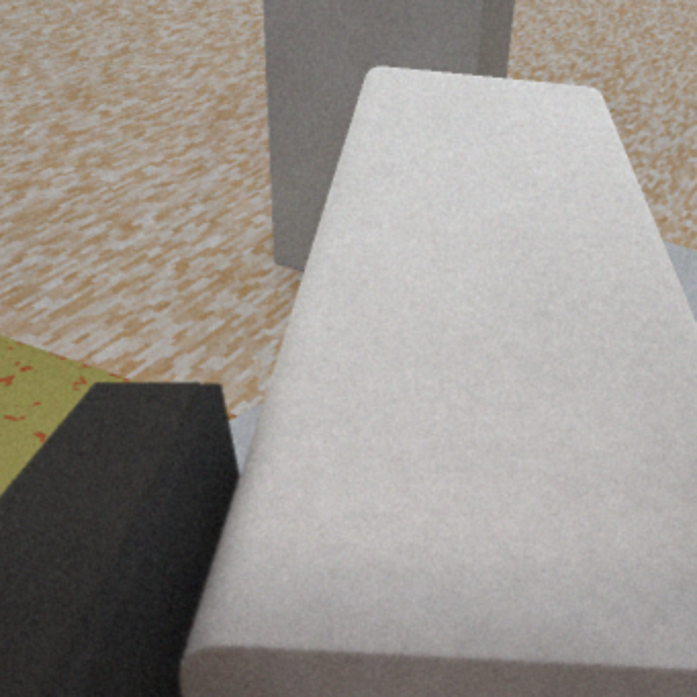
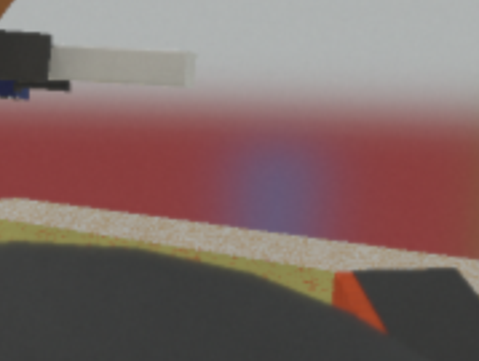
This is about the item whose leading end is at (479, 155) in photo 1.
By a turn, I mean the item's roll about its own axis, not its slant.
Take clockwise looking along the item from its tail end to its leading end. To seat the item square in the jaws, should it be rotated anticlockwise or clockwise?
Anticlockwise
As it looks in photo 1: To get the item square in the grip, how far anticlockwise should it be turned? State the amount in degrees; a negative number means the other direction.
6
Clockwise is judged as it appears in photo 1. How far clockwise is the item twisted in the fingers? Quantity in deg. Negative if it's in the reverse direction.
6
